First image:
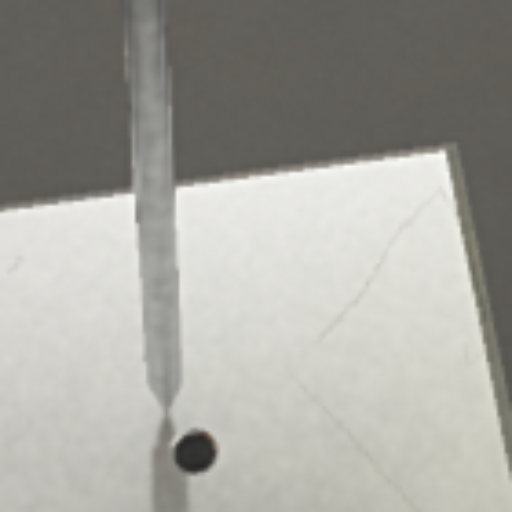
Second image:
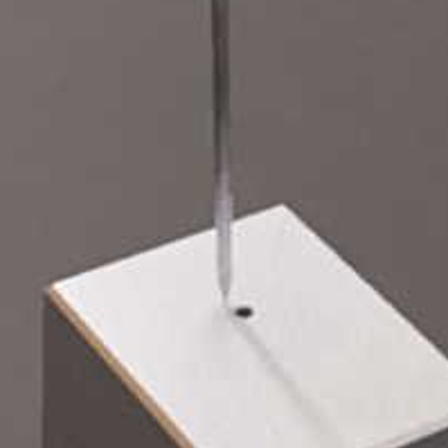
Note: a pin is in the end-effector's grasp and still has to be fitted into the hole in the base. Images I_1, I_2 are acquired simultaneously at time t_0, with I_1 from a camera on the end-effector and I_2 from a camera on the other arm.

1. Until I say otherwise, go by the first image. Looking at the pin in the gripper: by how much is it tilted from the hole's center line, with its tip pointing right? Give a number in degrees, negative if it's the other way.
-1
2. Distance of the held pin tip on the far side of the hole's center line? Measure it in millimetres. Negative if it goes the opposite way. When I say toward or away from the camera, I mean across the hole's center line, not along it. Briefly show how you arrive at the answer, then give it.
The first image: tip at (166, 410), hole at (193, 451)
The second image: tip at (225, 301), hole at (243, 311)
Let g be the gap along the axis, d the offset away from the first image's camera, and s the offset to the right in the first image
s ≈ -1.2 mm
In the first image it looks 2.2 mm out along the axis: 0.36 g + 0.93 d + 0.01 s = 2.2
In the second image it looks 0.9 mm out along the axis: 0.77 g + 0.54 d + 0.35 s = 0.9
Solving: g = 0.1 mm, d = 2.4 mm
So: 2.4
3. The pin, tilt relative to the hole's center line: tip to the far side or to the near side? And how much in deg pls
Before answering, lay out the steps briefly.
Tip at (166, 410)
30 mm back along its center line: (144, 17)
If it were straight, that would be at (143, 136)
The difference has a component of 125.4 px to the far side
At about 21.33 px/mm, that's 125.4 / 21.33 = 5.9 mm
Its rear end leans asin(5.9 / 30) = 11° that way, so its tip points to the near side
So: 11° to the near side
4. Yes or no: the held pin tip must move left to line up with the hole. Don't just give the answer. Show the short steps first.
Tip at (166, 410), hole at (193, 451)
Gap along the axis ≈ 0.2 mm
Pushed straight in, it lands at (166, 411)
Its miss has a component of 24.2 px left
Scale that way ≈ 19.6 px/mm
Offset = 24.2 / 19.6 = 1.2 mm
So: No
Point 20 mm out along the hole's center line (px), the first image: (183, 288)
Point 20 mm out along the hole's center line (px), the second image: (257, 173)
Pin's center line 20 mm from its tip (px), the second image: (222, 147)
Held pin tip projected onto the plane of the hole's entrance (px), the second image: (225, 303)
